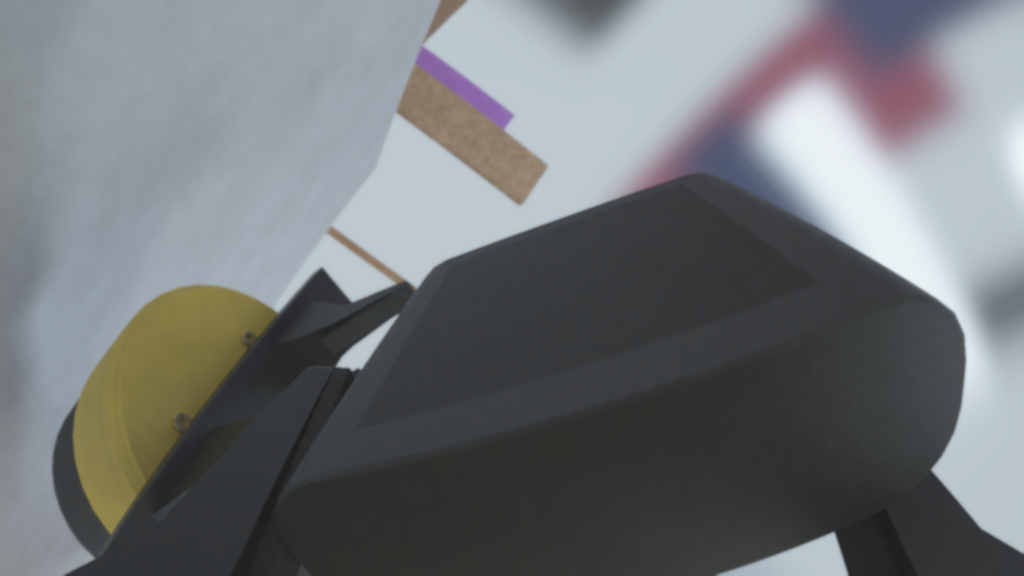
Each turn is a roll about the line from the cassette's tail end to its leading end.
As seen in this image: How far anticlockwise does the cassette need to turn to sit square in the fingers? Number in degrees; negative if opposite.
-20

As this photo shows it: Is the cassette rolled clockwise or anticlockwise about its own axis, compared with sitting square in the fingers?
Anticlockwise
